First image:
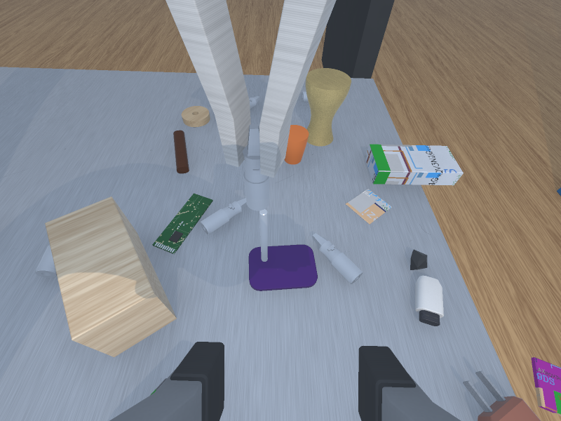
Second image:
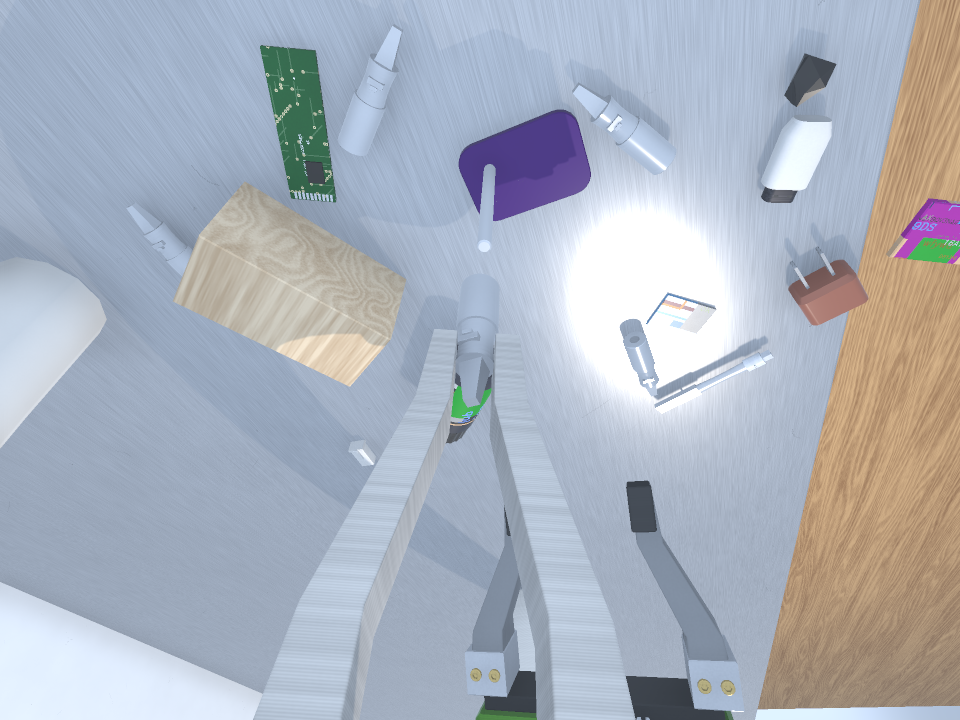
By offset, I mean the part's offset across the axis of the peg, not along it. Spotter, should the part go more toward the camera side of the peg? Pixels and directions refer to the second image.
Yes

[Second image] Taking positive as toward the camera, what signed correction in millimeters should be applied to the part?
+6.8 mm

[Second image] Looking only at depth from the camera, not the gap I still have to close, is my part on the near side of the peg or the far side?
It's on the far side.
